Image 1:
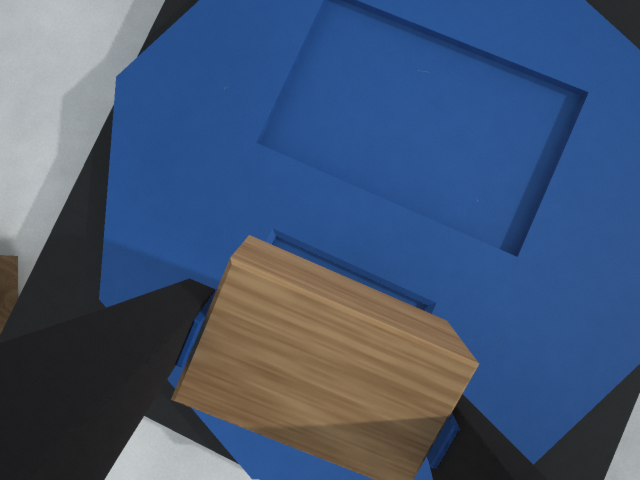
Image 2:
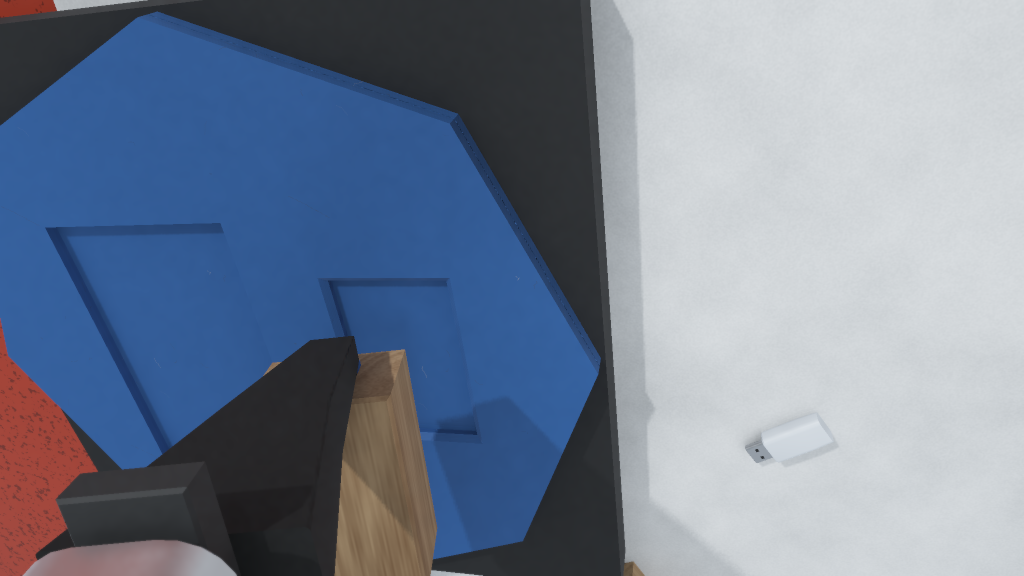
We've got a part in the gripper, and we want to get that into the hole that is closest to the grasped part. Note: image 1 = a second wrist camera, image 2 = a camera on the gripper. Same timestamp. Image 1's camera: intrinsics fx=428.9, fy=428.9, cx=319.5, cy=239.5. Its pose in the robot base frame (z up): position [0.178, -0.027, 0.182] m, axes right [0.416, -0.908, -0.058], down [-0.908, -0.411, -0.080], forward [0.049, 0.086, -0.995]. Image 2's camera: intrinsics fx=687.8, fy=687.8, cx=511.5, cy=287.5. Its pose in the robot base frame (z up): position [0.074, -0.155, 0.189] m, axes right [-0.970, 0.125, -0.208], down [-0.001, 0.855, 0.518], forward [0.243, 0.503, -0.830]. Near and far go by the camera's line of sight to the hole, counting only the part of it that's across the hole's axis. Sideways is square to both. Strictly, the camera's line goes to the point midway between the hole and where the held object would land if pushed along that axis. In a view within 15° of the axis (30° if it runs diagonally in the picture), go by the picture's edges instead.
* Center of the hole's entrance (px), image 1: (328, 318)
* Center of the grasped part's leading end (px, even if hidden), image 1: (322, 334)
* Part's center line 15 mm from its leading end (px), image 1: (323, 360)
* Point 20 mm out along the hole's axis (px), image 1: (326, 325)
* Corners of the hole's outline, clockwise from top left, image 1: (275, 235), (428, 305), (384, 406), (230, 331)
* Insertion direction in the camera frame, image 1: [0.06, 0.08, 1.00]
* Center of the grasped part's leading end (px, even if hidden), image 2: (359, 447)
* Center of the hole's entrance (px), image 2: (404, 365)
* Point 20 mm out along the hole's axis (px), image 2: (381, 406)
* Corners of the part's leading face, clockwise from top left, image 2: (277, 363), (402, 351), (434, 523), (321, 533)
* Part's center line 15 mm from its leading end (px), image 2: (347, 481)
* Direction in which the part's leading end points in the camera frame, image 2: [0.00, -0.35, 0.94]
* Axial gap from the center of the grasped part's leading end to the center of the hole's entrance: 37 mm
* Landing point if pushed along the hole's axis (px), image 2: (405, 365)
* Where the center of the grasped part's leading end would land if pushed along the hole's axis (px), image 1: (328, 319)

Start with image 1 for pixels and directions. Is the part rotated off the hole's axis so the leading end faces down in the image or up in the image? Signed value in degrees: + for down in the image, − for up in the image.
-16.3

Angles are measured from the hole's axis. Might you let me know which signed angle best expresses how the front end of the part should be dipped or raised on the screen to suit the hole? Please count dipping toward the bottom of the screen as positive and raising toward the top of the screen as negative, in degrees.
+16.3°

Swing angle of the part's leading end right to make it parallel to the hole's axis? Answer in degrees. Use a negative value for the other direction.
3.2

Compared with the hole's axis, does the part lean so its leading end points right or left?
Left
